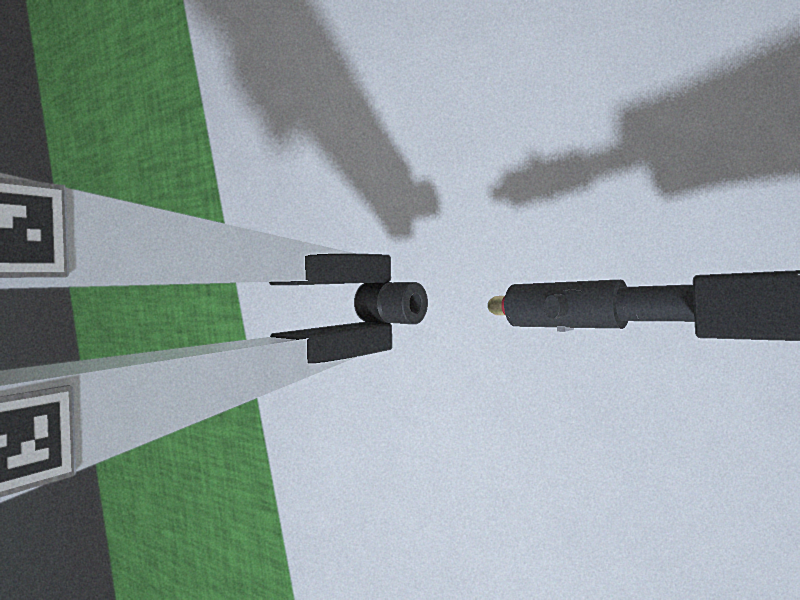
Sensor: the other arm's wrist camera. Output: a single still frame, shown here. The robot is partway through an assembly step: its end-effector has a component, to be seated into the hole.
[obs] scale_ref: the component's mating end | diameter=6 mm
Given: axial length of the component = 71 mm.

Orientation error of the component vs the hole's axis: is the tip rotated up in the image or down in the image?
down

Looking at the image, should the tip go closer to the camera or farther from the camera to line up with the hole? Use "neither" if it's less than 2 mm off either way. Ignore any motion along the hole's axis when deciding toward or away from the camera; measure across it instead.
closer

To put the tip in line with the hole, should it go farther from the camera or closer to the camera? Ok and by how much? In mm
5 mm closer

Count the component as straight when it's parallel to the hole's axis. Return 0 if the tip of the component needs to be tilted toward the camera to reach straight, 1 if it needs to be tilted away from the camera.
0
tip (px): (491, 305)
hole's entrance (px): (416, 303)
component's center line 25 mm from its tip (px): (569, 304)
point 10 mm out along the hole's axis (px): (440, 304)
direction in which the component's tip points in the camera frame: [-0.73, 0.03, 0.68]
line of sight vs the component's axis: 58°
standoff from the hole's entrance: 26 mm
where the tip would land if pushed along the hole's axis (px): (424, 303)
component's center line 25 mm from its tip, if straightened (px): (571, 308)
